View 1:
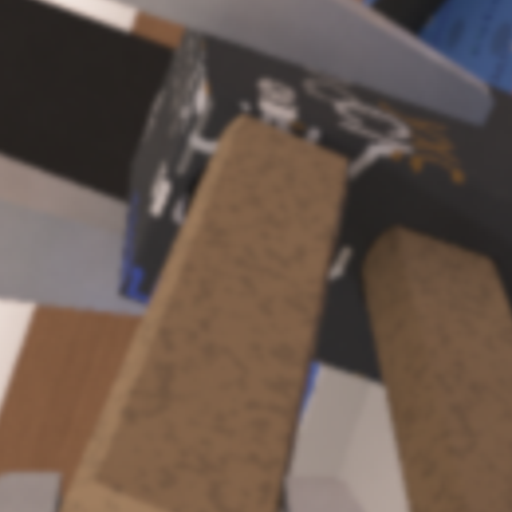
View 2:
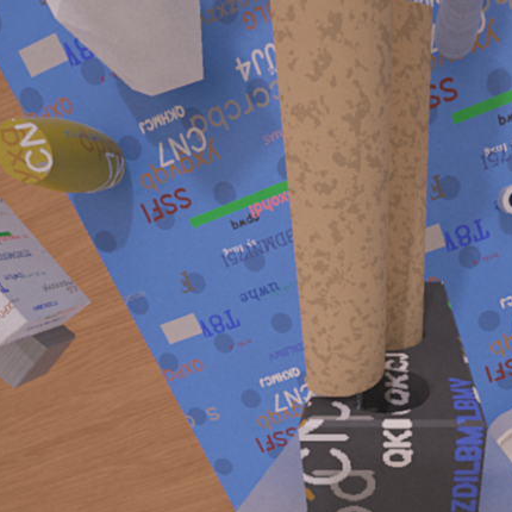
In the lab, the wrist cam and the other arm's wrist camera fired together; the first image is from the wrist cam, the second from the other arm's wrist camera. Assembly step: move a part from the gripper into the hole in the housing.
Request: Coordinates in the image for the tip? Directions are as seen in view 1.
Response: (280, 170)

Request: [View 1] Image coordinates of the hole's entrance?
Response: (252, 215)

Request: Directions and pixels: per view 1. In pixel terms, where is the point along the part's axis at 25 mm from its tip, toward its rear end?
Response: (261, 231)

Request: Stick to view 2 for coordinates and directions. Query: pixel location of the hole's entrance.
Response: (385, 386)

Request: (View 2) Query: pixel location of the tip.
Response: (339, 366)

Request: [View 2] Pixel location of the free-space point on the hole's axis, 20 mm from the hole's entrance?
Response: (384, 310)

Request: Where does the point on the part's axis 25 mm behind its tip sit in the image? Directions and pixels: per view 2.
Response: (335, 272)

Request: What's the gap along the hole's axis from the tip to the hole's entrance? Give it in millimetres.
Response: 5.3 mm

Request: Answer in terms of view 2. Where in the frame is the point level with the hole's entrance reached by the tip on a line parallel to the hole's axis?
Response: (340, 385)

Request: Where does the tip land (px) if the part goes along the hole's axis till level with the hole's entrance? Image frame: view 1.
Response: (279, 158)

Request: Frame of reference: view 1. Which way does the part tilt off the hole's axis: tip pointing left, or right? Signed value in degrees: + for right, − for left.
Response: 9

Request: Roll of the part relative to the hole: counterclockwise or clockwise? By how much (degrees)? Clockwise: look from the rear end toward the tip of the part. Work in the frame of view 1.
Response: 0°

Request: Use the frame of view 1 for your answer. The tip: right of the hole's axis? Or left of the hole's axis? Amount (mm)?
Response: 5.3 mm right

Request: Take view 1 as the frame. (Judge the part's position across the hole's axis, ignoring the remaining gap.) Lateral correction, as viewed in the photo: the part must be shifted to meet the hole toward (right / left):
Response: Left

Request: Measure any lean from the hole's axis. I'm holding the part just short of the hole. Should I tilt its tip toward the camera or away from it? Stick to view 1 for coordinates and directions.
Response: Toward the camera.

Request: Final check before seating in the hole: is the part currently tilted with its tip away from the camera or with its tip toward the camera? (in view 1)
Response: It is tilted with its tip 2° away from the camera.

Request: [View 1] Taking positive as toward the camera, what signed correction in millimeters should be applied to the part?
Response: -9.8 mm

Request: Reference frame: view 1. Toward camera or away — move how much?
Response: 9.8 mm away from the camera.

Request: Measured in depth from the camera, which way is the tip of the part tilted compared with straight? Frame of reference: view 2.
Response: Away from the camera

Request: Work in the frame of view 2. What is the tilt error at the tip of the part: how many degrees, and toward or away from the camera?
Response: 9° away from the camera

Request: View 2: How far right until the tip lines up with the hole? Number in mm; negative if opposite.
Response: 11.1

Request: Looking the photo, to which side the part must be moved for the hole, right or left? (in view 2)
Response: Right
